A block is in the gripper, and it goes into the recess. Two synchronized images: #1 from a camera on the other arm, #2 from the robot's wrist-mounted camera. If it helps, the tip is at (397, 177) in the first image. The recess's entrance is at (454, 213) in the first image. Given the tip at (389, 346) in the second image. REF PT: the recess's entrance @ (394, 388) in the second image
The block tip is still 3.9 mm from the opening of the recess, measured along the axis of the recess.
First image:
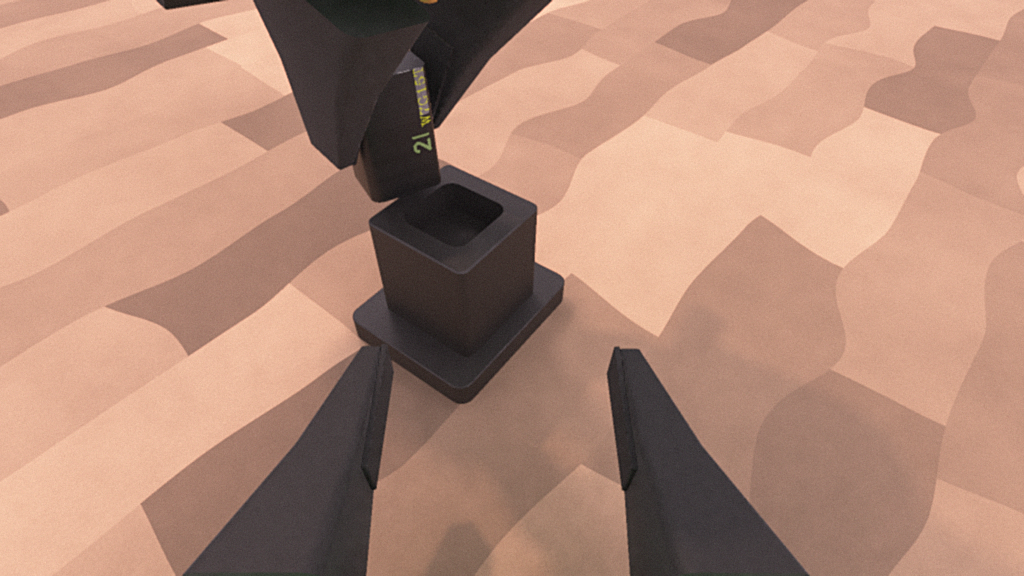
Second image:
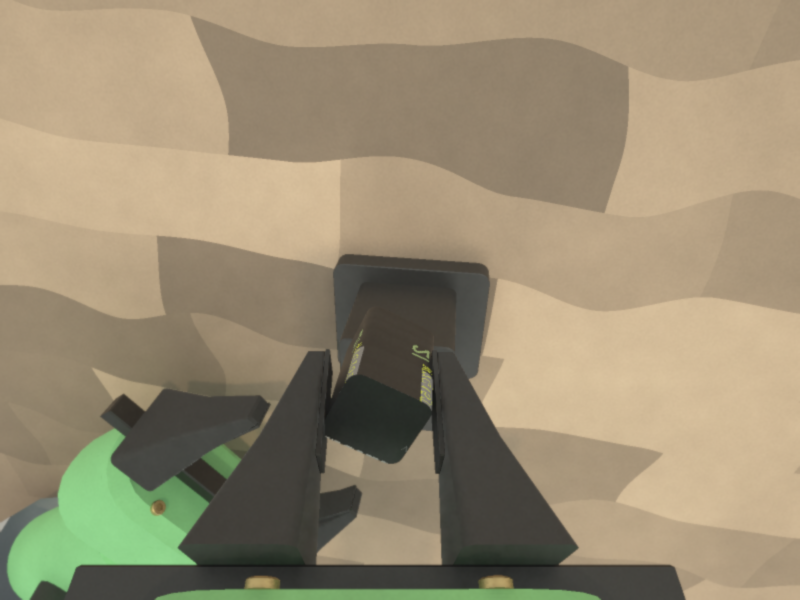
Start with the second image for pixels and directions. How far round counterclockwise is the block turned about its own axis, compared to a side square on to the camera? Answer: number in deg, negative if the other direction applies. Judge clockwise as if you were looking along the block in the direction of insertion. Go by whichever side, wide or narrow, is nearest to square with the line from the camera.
-17

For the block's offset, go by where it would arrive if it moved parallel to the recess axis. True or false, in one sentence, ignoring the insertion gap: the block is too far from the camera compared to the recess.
False, it is not too far from the camera.

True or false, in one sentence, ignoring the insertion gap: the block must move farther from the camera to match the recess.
True, it must move farther from the camera.

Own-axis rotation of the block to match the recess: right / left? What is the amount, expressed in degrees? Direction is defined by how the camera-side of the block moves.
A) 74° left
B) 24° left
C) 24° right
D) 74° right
B

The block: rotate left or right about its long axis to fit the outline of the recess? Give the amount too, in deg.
Left, 24°

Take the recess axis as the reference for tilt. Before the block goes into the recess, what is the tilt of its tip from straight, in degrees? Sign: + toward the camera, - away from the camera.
-5°

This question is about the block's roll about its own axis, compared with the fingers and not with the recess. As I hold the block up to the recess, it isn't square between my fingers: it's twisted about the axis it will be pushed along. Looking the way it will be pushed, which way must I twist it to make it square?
Counterclockwise

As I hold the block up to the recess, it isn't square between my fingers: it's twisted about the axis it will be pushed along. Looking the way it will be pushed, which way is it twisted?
Clockwise
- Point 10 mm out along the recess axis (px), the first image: (451, 180)
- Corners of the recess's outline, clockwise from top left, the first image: (397, 218), (449, 179), (509, 208), (458, 250)
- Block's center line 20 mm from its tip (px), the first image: (382, 103)
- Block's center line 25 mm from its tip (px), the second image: (377, 407)
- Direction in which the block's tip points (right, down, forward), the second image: [0.10, -0.44, 0.89]
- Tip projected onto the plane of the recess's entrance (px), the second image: (391, 337)
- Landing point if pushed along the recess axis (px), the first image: (399, 189)

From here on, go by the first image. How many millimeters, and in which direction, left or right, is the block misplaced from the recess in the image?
13.1 mm, left

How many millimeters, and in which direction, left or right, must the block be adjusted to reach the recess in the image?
13.1 mm, right
